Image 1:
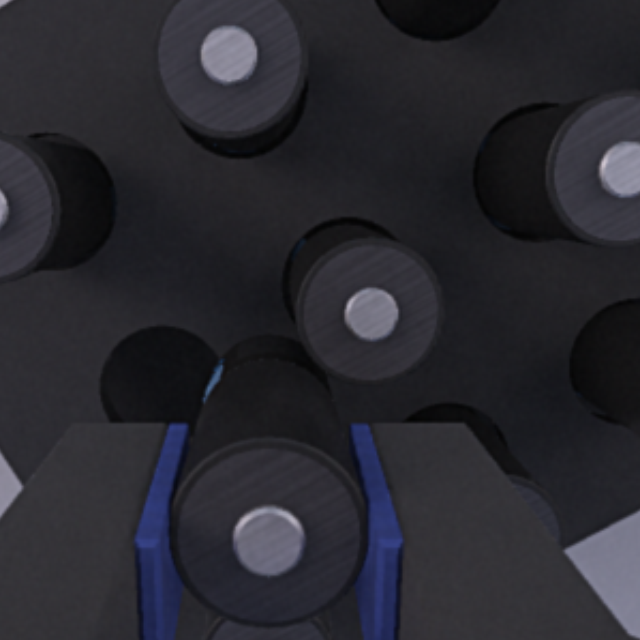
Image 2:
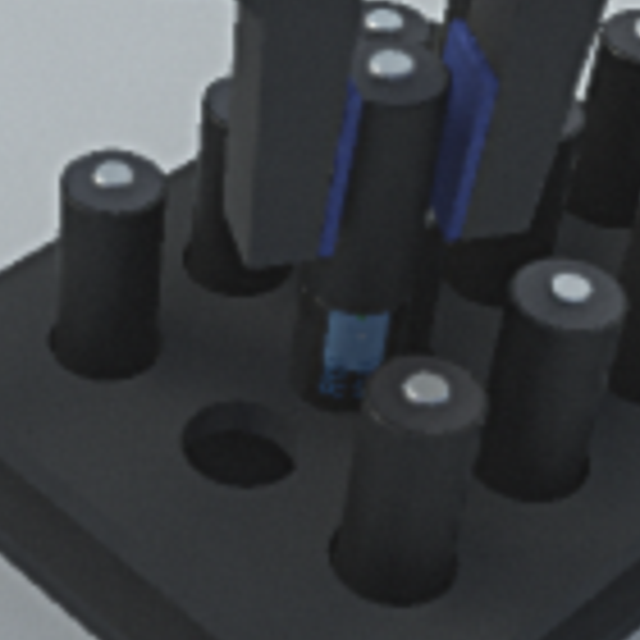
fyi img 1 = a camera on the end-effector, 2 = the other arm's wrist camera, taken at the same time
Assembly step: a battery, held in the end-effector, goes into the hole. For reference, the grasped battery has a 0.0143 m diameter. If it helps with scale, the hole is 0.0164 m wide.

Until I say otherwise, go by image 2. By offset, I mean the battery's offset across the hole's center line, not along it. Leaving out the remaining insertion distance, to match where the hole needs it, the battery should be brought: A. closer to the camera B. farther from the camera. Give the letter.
A
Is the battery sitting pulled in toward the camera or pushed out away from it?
Pushed out away from the camera, 6.3 mm.
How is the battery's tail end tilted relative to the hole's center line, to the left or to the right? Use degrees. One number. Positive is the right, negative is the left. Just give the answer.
0
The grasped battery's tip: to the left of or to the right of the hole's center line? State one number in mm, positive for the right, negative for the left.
11.9
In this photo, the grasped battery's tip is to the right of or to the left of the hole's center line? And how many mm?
Right, 11.9 mm
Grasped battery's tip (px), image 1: (268, 393)
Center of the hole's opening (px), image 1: (163, 389)
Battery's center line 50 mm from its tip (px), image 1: (268, 537)
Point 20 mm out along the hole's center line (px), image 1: (144, 426)
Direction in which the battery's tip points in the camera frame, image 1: [0.00, -0.24, 0.97]
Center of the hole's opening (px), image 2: (241, 443)
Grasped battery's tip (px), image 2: (341, 378)
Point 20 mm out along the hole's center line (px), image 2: (254, 335)
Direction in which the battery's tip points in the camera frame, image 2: [0.03, 0.72, 0.69]
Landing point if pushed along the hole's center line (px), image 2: (334, 423)
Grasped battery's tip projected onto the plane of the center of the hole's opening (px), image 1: (268, 380)
